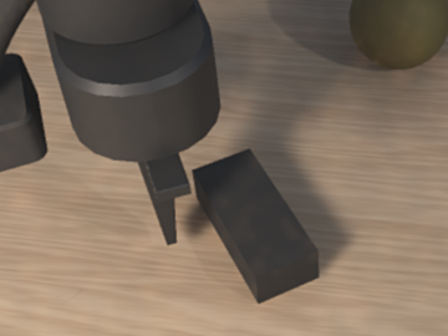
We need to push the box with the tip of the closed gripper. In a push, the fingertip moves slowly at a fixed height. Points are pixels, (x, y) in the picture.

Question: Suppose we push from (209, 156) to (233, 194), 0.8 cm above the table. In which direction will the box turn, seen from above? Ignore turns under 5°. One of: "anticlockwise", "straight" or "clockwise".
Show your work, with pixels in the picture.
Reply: In the picture, it goes mostly down.
The center of mass is at (253, 222). Projected to the push's height, it's at (254, 226).
The push's line passes through the center of mass.
Pushing down, through the center of mass, slides it with almost no turn.
Answer: straight
